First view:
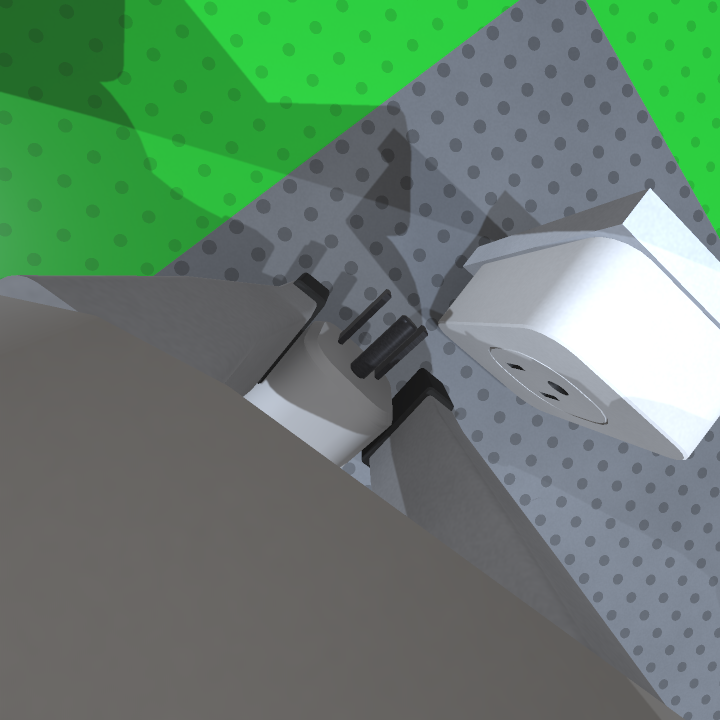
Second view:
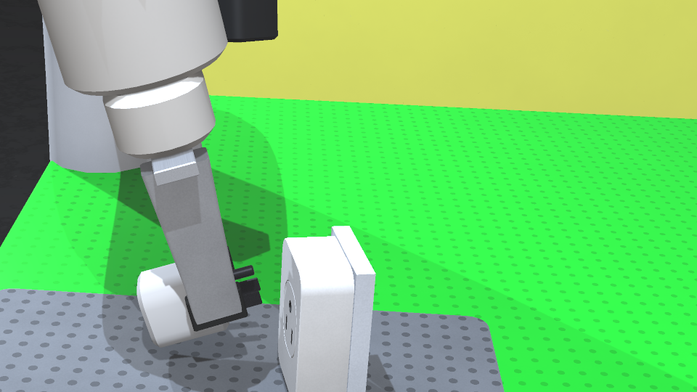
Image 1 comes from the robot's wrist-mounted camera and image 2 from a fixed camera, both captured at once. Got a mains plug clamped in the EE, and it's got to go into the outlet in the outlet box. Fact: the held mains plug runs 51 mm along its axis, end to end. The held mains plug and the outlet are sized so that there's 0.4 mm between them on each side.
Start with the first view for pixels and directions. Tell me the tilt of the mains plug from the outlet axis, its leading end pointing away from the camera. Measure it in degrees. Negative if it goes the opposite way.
-14

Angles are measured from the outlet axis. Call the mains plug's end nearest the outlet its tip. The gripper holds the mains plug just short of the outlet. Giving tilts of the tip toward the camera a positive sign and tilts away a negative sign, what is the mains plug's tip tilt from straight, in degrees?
+14°

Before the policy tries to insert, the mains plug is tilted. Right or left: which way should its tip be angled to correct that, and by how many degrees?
Left, 11 degrees

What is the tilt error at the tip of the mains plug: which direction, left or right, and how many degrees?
Right, 11°

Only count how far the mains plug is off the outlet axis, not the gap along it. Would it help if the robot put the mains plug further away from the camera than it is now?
Yes

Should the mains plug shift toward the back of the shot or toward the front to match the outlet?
Toward the back

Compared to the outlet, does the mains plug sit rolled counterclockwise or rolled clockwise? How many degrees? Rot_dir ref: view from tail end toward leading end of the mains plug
0°

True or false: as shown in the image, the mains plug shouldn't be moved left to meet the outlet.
True
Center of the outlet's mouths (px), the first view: [543, 384]
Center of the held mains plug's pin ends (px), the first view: [409, 315]
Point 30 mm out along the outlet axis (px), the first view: [469, 480]
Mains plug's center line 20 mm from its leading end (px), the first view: [348, 372]
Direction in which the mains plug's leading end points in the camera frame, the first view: [0.71, -0.66, -0.24]
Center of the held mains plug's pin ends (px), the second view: [256, 280]
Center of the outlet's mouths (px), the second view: [289, 318]
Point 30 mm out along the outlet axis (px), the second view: [218, 322]
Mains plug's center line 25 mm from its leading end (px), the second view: [203, 295]
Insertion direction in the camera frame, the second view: [0.97, -0.03, 0.23]
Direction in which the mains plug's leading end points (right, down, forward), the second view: [0.96, -0.26, 0.03]
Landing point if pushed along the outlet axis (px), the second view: [275, 279]
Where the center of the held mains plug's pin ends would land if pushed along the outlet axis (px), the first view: [431, 287]

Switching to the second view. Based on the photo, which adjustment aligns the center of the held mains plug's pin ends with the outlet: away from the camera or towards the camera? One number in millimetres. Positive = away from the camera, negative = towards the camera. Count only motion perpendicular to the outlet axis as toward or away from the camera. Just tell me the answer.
-33

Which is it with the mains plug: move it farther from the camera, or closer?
Move it closer to the camera, 33 mm.
